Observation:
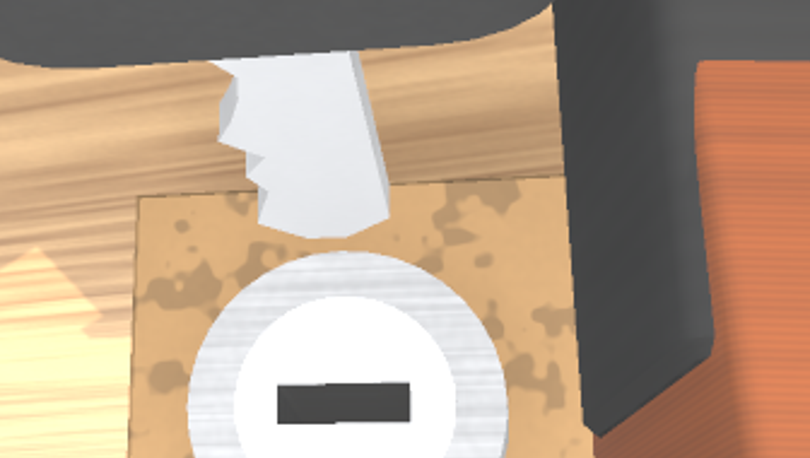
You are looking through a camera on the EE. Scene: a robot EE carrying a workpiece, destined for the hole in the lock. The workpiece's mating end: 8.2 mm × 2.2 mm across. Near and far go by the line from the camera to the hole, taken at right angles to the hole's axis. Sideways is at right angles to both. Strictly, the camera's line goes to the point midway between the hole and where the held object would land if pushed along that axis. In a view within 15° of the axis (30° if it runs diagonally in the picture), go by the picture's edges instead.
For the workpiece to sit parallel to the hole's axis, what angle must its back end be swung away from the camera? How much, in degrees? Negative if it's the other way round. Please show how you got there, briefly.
If it were straight, the workpiece would be seen about 20° from end-on
It's seen about 22° from end-on
Its back end leans 22 - 20 = 2° farther from the camera, so its tip points closer to the camera
So: -2
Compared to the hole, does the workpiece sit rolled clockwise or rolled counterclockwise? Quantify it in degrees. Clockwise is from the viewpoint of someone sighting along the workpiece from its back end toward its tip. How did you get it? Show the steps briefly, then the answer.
Across its tip, its midline runs from (307, 221) to (346, 219)
Matched to the hole, that would run from (307, 221) to (346, 219)
So it's rolled about 0°
So: 0°
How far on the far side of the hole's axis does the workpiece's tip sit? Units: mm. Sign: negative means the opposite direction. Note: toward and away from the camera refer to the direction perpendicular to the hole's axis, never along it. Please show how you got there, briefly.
Tip at (327, 220), hole at (343, 403)
Gap along the axis ≈ 7.2 mm
Pushed straight in, it lands at (340, 255)
Its miss has a component of 136.9 px farther from the camera
Scale that way ≈ 14.91 px/mm
Offset = 136.9 / 14.91 = 9.2 mm
So: 9.2
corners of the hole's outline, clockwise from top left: (277, 384), (410, 382), (411, 422), (277, 424)
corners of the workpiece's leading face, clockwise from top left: (307, 204), (346, 202), (347, 236), (307, 238)
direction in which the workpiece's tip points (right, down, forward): [0.23, 0.40, 0.89]
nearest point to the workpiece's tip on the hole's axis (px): (329, 377)
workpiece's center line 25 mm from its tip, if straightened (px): (262, 49)
